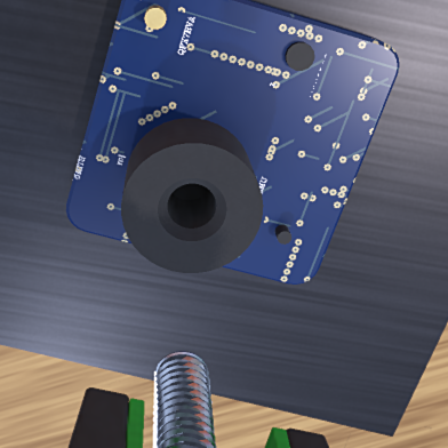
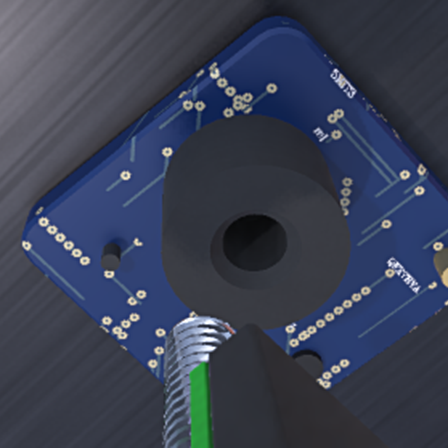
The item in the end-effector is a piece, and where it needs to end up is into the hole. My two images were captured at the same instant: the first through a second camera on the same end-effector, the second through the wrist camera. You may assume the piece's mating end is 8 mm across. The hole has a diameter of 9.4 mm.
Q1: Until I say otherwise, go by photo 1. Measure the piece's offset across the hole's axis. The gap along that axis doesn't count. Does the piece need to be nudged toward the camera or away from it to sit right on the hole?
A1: Toward it
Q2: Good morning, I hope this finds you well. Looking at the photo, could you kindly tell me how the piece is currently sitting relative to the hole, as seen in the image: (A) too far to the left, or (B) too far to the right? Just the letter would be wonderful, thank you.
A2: A
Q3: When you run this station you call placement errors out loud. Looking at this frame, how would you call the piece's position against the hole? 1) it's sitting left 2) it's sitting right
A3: 1
